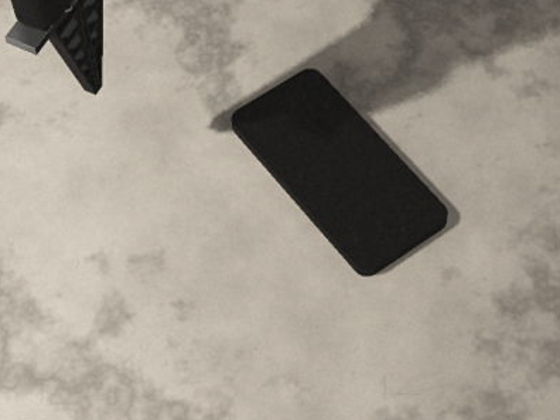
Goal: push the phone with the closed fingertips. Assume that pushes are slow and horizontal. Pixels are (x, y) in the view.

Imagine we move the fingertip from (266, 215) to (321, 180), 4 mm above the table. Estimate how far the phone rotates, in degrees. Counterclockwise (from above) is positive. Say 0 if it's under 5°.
0
